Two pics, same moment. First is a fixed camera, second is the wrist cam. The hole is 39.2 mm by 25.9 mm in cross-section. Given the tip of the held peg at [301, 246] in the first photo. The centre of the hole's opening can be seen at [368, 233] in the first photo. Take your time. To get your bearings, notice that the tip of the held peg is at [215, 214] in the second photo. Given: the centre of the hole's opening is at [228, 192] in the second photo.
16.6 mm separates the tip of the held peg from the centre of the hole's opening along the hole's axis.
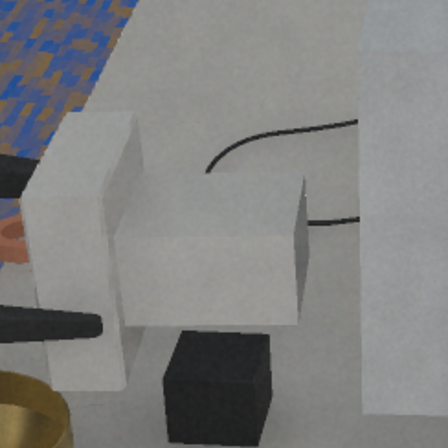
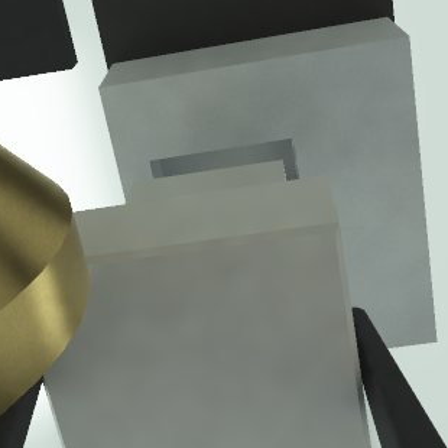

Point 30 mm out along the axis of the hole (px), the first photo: [250, 231]
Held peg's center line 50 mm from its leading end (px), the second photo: [204, 341]
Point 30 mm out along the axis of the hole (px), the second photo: [229, 249]
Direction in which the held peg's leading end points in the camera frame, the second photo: [0.06, -0.30, 0.95]
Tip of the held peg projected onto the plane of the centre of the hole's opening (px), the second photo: [216, 186]
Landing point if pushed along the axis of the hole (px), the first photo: [367, 248]
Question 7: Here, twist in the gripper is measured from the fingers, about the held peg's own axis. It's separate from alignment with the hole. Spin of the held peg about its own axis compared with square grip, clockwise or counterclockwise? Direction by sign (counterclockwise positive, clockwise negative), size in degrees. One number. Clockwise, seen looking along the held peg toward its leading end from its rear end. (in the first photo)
11
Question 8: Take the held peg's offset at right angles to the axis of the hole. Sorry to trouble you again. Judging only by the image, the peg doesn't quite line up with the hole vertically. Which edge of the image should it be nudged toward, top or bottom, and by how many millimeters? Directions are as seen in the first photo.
Top, 3.6 mm
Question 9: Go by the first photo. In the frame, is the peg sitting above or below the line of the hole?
Below
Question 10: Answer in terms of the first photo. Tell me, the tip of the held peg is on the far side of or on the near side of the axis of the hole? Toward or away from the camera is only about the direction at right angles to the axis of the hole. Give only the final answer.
Near side
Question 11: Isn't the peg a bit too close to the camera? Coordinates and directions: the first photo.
Yes
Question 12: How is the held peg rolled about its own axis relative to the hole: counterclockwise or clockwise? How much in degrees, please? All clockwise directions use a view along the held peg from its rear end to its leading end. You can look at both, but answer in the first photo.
0°
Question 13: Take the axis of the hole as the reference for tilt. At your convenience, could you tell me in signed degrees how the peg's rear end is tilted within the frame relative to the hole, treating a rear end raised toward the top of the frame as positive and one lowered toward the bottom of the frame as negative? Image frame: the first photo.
-2°
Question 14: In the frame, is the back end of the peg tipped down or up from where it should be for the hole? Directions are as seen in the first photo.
down
